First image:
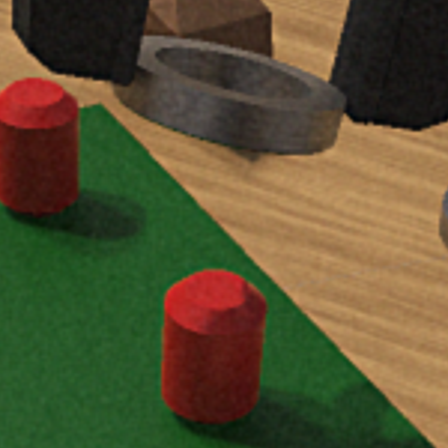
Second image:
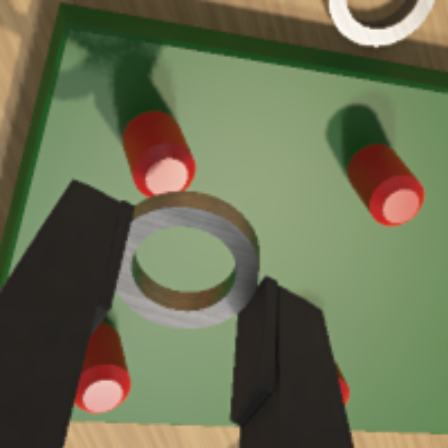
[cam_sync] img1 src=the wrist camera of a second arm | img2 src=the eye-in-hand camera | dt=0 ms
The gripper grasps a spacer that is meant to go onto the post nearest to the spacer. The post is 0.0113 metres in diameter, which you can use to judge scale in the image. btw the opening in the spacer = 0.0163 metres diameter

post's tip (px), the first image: (217, 289)
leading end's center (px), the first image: (224, 116)
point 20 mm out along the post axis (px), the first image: (228, 126)
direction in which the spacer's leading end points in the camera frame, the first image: [-0.23, 0.86, 0.46]
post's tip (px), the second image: (166, 177)
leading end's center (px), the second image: (186, 251)
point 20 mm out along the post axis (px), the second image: (191, 241)
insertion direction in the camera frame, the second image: [-0.27, -0.36, 0.89]
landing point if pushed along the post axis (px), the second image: (162, 185)
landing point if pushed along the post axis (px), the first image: (213, 280)
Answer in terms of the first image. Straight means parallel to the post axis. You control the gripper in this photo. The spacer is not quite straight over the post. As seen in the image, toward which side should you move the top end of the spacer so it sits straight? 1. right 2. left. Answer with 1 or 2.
2
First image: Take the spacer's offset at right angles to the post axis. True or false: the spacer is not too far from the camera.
False
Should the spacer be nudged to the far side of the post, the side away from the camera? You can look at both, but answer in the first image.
No
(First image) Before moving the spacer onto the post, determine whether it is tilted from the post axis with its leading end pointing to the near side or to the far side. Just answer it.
near side
